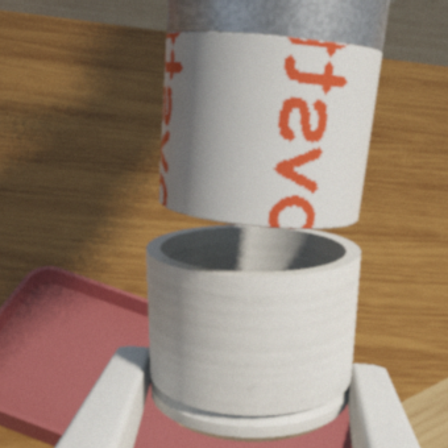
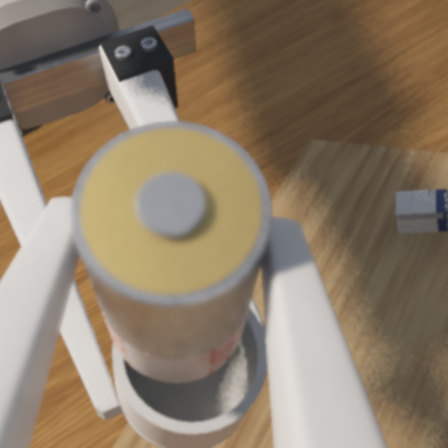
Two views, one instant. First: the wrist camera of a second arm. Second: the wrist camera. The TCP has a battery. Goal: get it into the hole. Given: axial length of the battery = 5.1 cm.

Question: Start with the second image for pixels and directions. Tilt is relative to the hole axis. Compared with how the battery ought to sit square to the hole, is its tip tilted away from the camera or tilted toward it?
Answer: Away from the camera
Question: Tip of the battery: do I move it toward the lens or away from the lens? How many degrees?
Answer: Toward the lens, 4°
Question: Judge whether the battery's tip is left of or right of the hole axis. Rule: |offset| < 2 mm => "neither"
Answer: Left
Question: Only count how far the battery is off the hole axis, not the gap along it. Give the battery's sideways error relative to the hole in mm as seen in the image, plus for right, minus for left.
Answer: -4 mm
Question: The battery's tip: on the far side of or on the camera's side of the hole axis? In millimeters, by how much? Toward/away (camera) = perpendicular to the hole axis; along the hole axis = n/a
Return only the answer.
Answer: Far side, 5 mm
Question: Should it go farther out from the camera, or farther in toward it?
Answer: Farther in toward the camera, 5 mm.
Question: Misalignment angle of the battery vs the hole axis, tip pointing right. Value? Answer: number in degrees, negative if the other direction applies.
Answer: +3
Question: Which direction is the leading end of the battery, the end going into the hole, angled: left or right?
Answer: right
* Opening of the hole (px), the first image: [253, 246]
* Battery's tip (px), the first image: [258, 210]
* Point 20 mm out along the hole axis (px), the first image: [256, 99]
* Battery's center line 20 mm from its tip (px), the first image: [274, 45]
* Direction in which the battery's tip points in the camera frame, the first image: [-0.09, 0.94, 0.33]
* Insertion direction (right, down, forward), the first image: [-0.01, 0.93, 0.36]
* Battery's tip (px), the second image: [176, 313]
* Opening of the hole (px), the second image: [190, 351]
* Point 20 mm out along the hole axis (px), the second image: [197, 318]
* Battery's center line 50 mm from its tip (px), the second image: [170, 206]
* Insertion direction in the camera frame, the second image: [-0.03, 0.51, 0.86]
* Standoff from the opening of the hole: 6 mm
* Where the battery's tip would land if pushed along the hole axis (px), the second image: [174, 323]
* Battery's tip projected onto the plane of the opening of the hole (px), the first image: [256, 257]
